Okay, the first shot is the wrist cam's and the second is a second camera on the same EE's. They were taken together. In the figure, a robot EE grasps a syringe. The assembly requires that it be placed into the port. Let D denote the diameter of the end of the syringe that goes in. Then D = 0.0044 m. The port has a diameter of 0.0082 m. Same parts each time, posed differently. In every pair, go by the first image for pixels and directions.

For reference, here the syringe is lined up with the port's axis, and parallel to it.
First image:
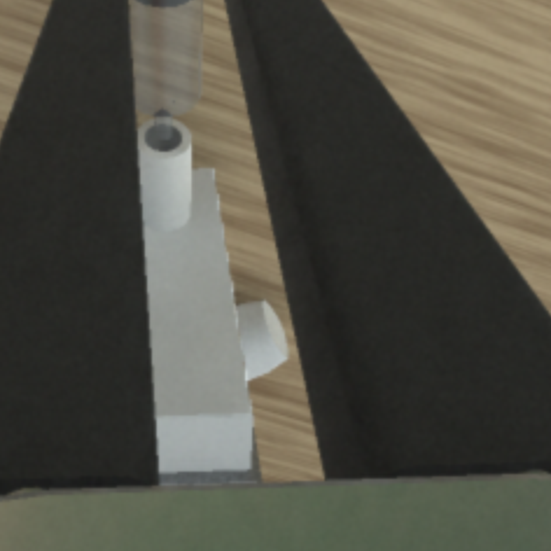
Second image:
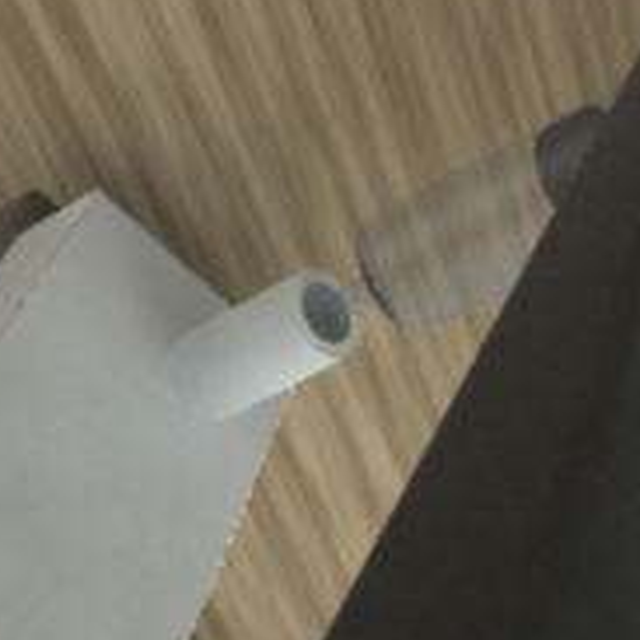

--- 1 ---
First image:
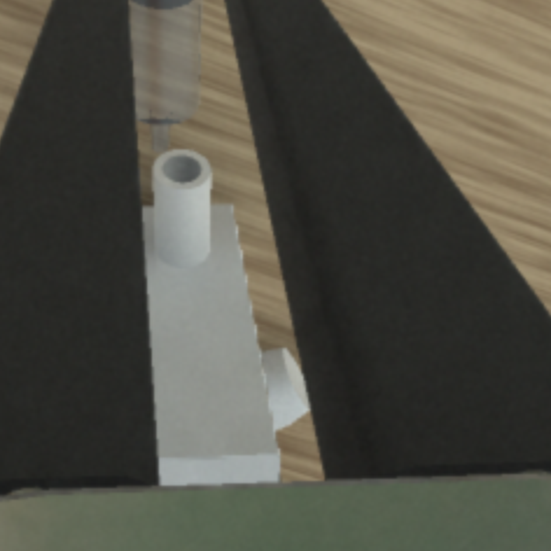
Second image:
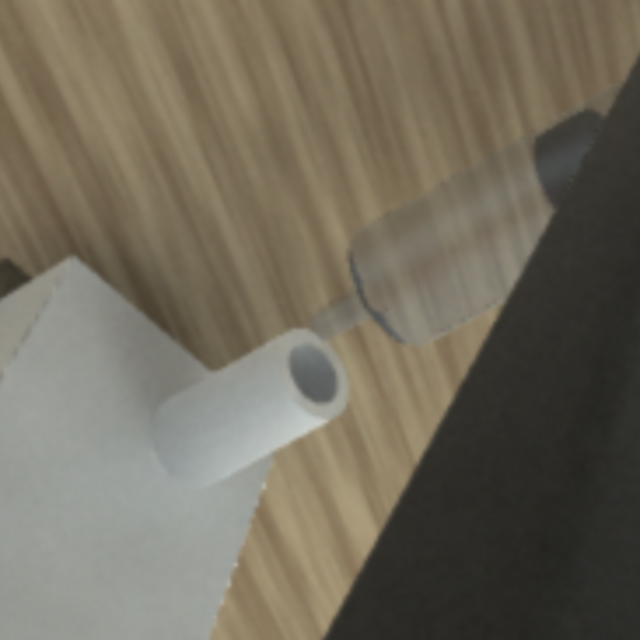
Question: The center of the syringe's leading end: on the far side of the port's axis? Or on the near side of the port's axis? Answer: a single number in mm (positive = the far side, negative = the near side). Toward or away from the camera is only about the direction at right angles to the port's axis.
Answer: 1
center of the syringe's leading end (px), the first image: (160, 147)
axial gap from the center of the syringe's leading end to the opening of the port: 4 mm

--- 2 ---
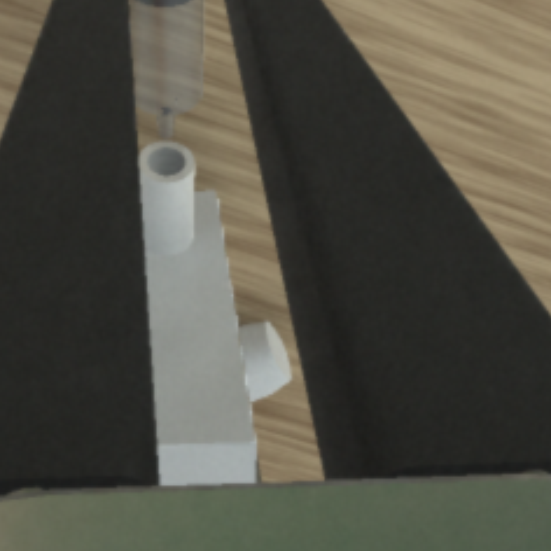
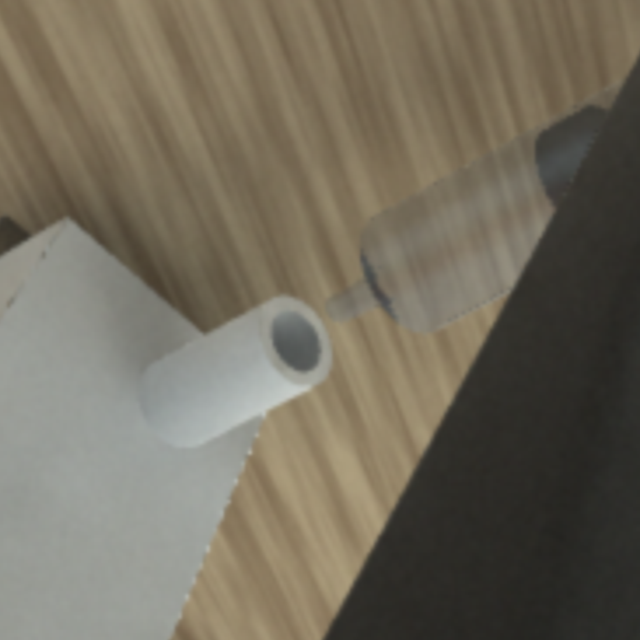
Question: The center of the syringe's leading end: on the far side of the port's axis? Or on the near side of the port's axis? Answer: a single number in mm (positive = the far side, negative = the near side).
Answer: 3
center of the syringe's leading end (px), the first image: (165, 132)
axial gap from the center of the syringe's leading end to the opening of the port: 6 mm
